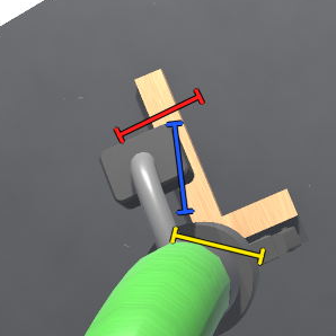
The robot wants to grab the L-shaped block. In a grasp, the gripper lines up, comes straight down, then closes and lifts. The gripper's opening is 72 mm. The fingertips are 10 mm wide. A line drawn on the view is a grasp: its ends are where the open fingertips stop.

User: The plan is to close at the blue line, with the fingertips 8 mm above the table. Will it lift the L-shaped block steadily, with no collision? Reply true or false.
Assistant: false
